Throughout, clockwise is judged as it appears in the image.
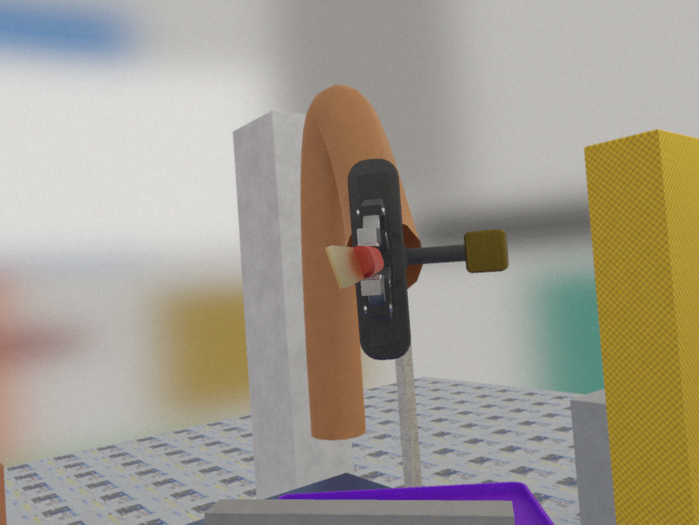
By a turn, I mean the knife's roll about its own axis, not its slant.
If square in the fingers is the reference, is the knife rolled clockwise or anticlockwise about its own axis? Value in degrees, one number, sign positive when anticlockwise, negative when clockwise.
15.7

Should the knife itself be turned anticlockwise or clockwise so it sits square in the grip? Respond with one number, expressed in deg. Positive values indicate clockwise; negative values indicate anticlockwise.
15.7

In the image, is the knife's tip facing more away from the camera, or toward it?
Toward
